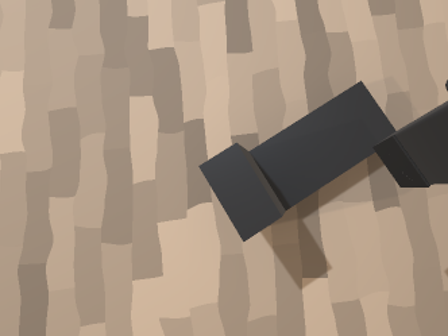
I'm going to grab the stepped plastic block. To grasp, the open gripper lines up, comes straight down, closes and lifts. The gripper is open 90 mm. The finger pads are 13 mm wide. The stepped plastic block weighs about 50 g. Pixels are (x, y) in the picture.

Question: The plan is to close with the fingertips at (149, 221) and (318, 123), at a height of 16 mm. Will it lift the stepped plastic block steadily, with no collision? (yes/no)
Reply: yes
